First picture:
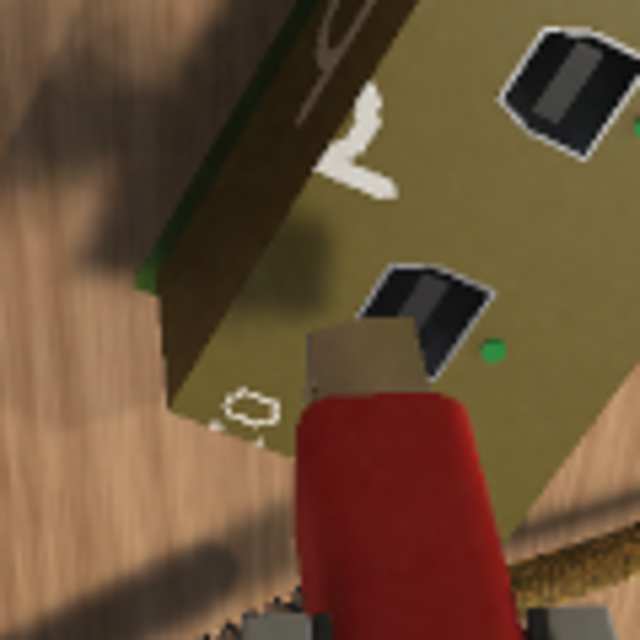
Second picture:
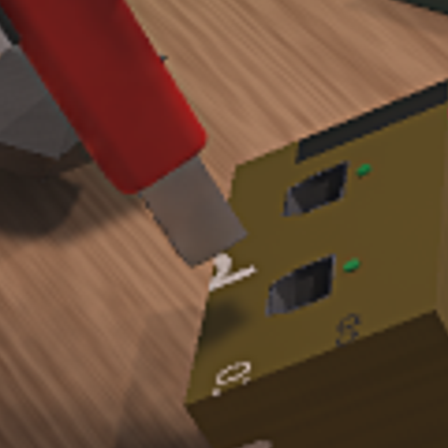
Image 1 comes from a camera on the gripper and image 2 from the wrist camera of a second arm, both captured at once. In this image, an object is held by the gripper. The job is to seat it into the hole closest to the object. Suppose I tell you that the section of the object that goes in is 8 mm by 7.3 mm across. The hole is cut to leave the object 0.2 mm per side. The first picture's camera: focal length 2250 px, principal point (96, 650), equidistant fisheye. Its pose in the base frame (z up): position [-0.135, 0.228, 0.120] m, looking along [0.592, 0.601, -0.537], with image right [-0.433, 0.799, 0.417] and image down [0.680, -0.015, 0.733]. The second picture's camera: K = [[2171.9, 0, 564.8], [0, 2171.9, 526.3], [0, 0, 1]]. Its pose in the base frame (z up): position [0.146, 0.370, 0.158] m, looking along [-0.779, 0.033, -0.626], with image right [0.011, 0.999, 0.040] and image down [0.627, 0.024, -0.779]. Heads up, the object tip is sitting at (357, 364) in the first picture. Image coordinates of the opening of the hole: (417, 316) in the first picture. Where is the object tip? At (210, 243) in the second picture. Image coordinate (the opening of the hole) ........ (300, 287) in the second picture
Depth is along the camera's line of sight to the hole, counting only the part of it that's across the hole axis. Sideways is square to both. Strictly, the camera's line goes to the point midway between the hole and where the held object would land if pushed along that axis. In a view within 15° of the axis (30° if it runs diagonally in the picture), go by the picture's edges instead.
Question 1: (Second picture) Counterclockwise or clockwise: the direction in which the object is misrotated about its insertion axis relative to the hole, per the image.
counterclockwise
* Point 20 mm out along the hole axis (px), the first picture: (457, 479)
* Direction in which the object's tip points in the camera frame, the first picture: [-0.02, -0.67, 0.75]
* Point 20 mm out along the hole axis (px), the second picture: (213, 145)
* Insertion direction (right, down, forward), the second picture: [0.40, 0.71, 0.58]
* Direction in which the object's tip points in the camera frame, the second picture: [0.40, 0.71, 0.58]
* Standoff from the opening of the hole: 9.5 mm
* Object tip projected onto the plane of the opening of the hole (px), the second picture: (252, 308)
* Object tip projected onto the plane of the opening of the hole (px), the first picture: (342, 291)

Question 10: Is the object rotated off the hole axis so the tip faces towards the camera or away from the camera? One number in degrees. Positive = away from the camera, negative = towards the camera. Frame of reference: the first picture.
0
